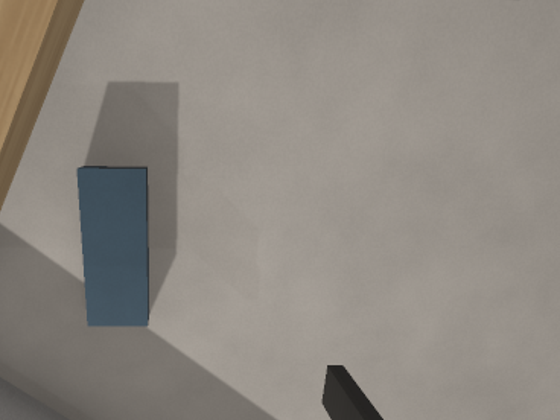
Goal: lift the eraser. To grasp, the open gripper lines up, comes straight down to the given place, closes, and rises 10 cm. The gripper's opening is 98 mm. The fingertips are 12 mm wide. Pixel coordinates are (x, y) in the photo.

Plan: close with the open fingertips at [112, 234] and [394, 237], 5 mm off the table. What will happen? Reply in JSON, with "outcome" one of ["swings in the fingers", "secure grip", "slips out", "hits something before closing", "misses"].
{"outcome": "hits something before closing"}
